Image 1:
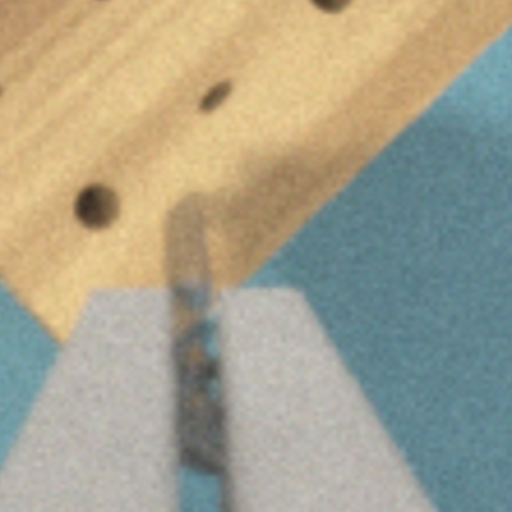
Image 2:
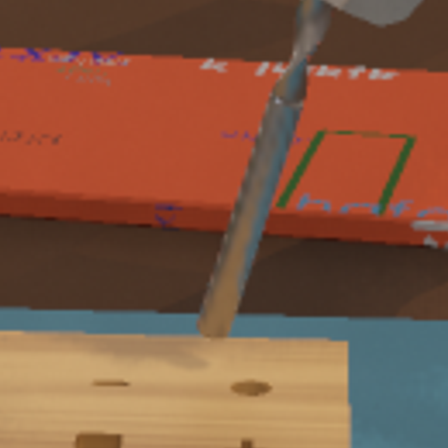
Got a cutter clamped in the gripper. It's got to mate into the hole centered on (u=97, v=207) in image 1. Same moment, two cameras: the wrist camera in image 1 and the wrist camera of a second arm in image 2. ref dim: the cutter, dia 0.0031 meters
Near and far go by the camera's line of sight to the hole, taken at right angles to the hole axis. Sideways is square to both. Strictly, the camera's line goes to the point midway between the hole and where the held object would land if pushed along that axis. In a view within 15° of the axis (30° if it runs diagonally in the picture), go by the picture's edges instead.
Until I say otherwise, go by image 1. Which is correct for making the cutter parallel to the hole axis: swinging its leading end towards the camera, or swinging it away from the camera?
towards
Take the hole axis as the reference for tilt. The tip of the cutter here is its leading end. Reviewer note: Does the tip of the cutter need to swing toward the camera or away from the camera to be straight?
The tip needs to swing 10.7° toward the camera.
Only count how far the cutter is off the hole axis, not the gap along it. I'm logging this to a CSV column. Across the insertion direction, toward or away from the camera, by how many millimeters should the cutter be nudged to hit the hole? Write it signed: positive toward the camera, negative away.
6
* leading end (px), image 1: x=183, y=220
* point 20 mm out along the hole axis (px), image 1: x=167, y=240
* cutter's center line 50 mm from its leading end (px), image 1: x=202, y=453
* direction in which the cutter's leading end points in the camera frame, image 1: [0.00, -0.11, 0.99]
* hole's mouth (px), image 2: x=251, y=387
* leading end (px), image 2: x=211, y=332
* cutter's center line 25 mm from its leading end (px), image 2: x=295, y=73
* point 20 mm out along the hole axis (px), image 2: x=258, y=167
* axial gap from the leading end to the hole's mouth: 3 mm
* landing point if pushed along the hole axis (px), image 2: x=210, y=367
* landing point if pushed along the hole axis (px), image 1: x=171, y=215
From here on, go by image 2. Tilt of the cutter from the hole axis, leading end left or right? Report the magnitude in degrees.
left, 14.9°
